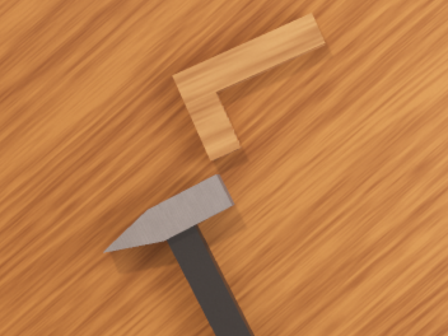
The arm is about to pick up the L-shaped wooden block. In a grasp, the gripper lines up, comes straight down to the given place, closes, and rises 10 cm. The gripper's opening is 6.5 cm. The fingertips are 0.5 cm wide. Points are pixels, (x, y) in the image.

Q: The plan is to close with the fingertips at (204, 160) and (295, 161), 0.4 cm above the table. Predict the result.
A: A finger catches its edge, and pushes it aside.
